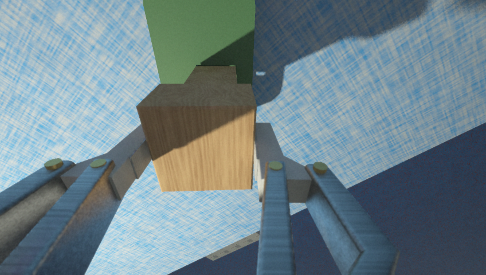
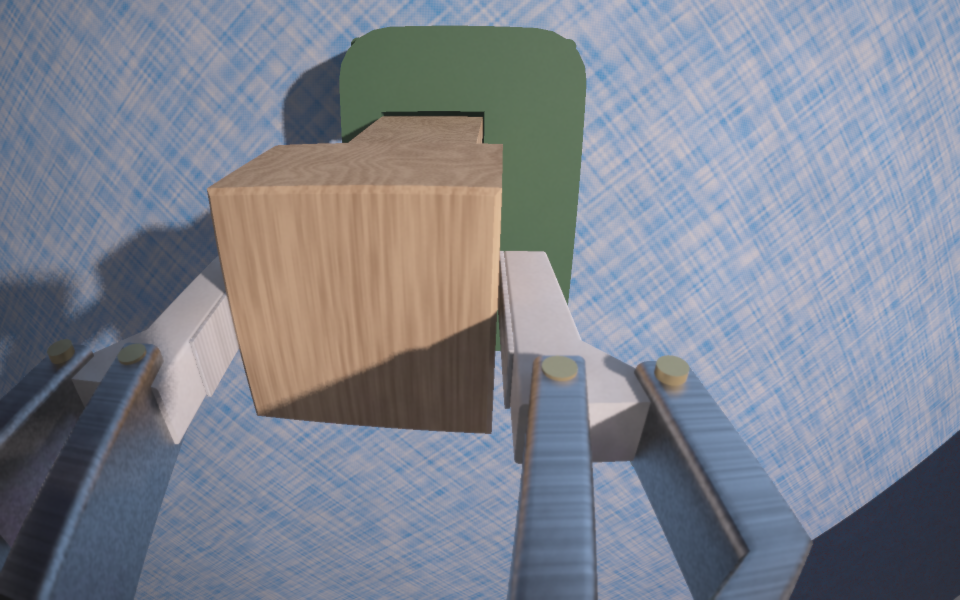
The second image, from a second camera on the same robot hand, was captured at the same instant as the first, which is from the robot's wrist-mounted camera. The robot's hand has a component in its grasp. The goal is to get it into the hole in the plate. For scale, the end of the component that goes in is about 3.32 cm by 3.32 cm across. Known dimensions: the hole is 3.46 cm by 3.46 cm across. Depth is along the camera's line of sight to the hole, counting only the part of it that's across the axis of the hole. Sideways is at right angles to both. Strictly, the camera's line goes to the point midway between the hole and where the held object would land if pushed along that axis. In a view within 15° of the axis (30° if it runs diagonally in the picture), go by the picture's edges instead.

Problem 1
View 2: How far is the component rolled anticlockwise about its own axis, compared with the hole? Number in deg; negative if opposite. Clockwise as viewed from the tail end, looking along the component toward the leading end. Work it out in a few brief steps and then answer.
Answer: Across its leading end, its midline runs from [383, 164] to [481, 165]
Matched to the hole, that would run from [383, 164] to [481, 165]
So it's rolled about 0°
Answer: 0
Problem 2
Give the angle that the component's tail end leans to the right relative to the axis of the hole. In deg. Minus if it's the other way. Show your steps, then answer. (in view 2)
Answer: Leading end at [432, 164]
50 mm back along its center line: [406, 214]
If it were straight, that would be at [417, 209]
The difference has a component of 10.9 px to the left
At about 3.98 px/mm, that's 10.9 / 3.98 = 2.7 mm
Its tail end leans asin(2.7 / 50) = 3° that way, so its leading end points to the right
Answer: -3
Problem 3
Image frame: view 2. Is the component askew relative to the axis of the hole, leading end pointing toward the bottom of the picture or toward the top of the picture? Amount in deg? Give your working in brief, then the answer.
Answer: Leading end at [432, 164]
50 mm back along its center line: [406, 214]
If it were straight, that would be at [417, 209]
The difference has a component of 4.6 px toward the bottom of the picture
At about 3.8 px/mm, that's 4.6 / 3.8 = 1.2 mm
Its tail end leans asin(1.2 / 50) = 1° that way, so its leading end points toward the top of the picture
Answer: 1° up
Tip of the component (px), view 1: [217, 85]
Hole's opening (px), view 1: [217, 85]
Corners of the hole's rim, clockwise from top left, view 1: [195, 64], [236, 65], [236, 103], [200, 102]
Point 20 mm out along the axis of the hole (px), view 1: [214, 93]
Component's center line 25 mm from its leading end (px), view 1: [215, 95]
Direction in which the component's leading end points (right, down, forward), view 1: [-0.05, -0.54, 0.84]
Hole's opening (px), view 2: [432, 161]
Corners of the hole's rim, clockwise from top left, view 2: [381, 111], [484, 111], [482, 209], [384, 208]
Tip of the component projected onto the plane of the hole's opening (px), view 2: [432, 162]
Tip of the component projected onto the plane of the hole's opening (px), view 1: [217, 84]
